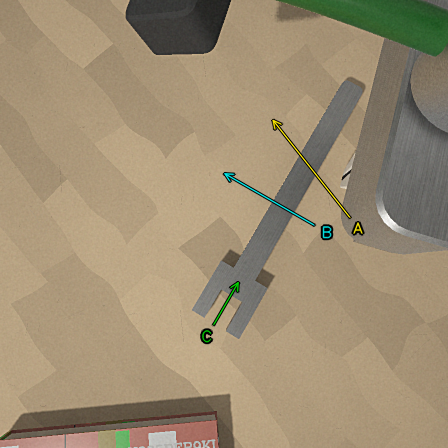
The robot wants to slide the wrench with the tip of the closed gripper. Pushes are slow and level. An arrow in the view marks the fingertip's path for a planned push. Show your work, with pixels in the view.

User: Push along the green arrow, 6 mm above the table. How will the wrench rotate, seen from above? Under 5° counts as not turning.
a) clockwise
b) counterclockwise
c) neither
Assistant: Center of mass: [281, 210]
Path: [213, 324] to [238, 282]
Looking along the push, its line passes 1 mm left of the center of mass.
That leaves almost no lever to turn it.
Answer: c
